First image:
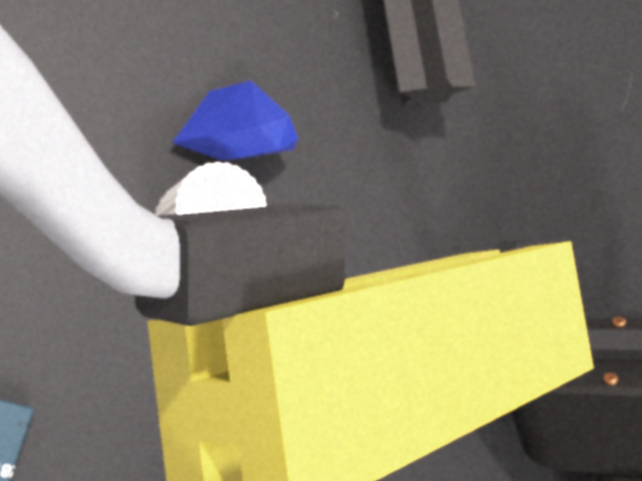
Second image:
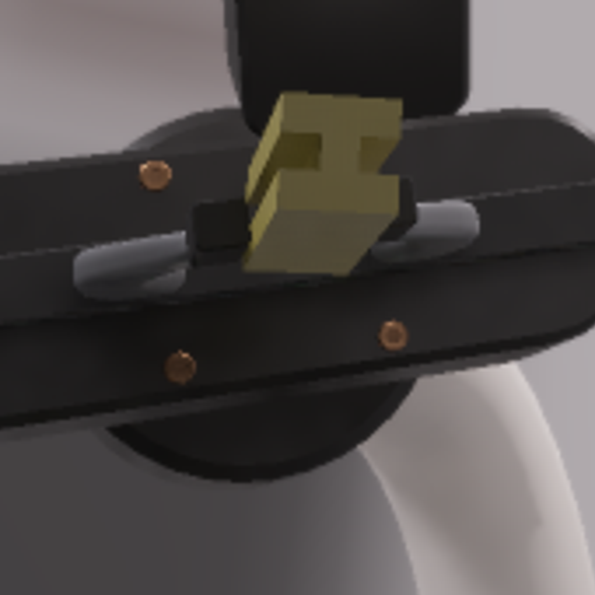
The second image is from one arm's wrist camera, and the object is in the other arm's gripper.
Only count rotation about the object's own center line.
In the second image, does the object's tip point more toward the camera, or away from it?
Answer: toward
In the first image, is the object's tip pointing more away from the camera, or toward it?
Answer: away
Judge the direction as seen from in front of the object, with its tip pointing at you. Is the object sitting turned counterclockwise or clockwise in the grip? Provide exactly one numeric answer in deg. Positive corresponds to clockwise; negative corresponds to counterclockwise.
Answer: 10
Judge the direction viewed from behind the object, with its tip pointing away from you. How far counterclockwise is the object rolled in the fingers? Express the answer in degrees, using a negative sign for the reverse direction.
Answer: 10
